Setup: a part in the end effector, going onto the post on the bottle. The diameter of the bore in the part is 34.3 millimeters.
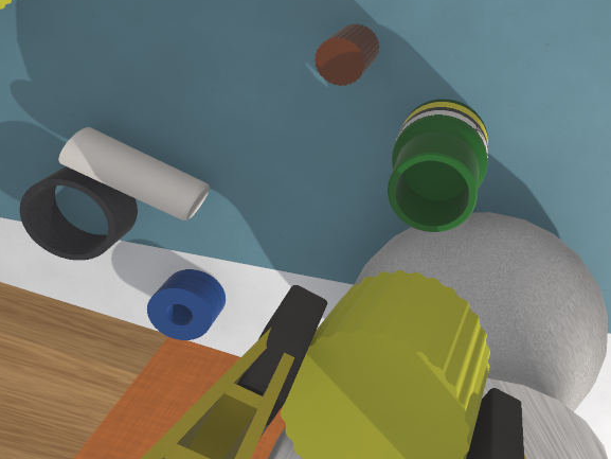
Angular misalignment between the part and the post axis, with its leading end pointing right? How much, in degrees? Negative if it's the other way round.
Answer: 11
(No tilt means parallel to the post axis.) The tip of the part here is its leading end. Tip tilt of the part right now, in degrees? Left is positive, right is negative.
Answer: -11°
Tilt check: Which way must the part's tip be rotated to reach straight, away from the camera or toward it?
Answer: The tip must be rotated 5° toward the camera.
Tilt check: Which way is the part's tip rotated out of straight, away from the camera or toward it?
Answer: The tip is rotated 5° away from the camera.
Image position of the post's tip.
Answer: (432, 194)
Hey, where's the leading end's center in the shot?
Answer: (408, 347)
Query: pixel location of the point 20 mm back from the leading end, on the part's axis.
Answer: (376, 412)
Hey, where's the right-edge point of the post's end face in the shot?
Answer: (474, 202)
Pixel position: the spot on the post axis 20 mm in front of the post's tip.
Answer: (425, 224)
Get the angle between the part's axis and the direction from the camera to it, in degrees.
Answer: 41 degrees
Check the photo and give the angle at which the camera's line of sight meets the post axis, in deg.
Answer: 30 degrees
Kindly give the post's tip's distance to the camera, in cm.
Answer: 19.7 cm
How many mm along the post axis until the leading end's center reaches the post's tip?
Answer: 70.5 mm
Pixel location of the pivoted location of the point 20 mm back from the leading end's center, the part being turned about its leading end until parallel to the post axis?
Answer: (393, 424)
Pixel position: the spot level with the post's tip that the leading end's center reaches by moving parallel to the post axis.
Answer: (438, 196)
